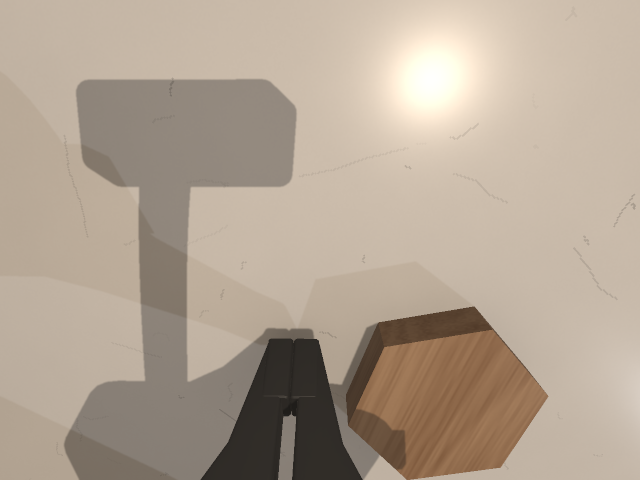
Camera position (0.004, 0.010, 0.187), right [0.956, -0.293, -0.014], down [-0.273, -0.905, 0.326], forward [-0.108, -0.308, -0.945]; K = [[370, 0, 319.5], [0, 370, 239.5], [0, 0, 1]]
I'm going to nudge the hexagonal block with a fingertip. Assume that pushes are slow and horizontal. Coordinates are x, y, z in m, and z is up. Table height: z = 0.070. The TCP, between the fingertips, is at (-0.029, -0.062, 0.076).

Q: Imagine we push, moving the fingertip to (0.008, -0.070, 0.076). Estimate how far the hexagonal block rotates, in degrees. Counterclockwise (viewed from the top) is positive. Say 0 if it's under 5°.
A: -19

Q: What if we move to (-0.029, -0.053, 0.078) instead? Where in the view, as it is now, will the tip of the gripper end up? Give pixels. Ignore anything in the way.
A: (285, 331)

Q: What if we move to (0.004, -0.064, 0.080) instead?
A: (389, 337)
